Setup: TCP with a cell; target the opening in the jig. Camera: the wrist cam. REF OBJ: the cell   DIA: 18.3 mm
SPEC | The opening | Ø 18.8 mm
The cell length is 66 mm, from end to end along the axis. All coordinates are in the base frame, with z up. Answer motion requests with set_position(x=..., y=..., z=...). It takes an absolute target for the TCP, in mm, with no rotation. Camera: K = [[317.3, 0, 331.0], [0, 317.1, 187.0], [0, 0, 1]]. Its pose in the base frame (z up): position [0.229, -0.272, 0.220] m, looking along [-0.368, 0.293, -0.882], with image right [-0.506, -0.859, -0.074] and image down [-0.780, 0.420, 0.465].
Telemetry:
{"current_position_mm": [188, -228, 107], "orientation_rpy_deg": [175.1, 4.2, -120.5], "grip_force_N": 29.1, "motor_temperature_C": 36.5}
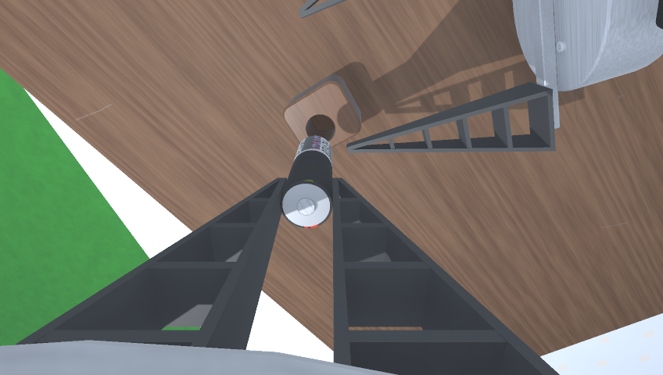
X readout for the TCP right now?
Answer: 188 mm
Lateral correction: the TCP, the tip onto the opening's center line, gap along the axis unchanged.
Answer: set_position(x=190, y=-229, z=107)
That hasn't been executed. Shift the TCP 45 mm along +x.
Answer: set_position(x=233, y=-228, z=107)
